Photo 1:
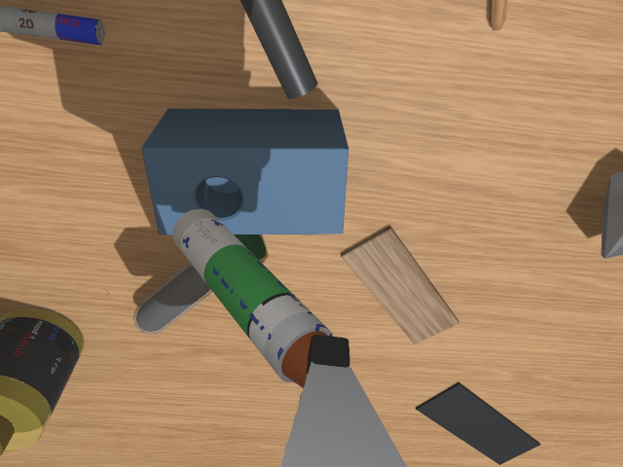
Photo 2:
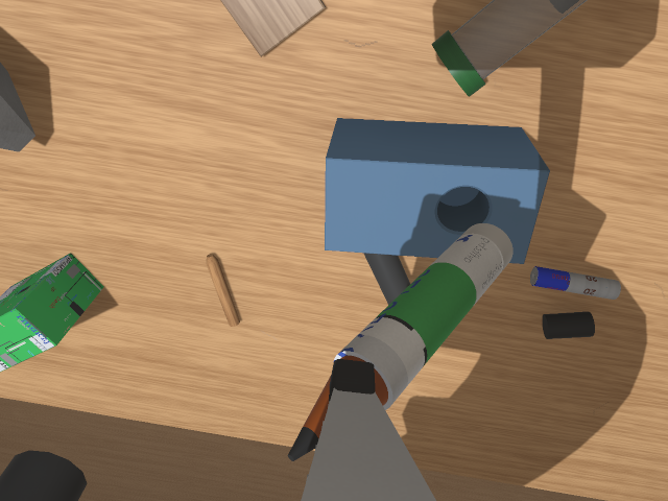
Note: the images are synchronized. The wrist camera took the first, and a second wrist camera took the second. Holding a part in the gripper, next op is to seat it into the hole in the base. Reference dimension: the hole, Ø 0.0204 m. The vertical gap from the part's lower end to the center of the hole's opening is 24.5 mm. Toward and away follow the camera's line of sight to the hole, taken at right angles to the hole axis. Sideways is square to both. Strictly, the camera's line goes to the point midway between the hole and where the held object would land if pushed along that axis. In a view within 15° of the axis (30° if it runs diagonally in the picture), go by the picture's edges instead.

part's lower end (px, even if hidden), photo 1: (194, 229)
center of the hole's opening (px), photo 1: (218, 199)
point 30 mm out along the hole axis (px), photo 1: (208, 238)
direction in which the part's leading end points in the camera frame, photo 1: [-0.56, -0.44, 0.70]
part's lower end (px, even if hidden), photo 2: (488, 245)
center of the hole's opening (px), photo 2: (463, 210)
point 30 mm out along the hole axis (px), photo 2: (473, 251)
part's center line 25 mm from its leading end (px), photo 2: (456, 279)
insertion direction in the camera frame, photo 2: [0.10, -0.54, 0.83]
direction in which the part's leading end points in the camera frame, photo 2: [0.61, -0.45, 0.65]
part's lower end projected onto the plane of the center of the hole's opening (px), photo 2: (478, 212)
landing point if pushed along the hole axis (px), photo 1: (204, 198)
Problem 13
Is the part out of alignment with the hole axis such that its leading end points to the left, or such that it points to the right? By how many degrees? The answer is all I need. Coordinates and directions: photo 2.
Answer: 30° right
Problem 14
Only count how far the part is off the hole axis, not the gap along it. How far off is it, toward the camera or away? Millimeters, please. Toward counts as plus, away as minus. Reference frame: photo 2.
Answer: -2.7 mm
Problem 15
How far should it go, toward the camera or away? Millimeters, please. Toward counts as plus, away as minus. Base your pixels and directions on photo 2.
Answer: +2.7 mm
